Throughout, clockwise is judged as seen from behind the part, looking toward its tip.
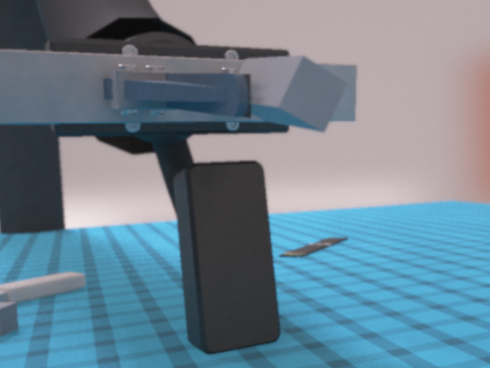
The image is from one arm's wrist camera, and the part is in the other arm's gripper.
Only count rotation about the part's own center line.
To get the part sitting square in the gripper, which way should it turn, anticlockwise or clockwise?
Clockwise
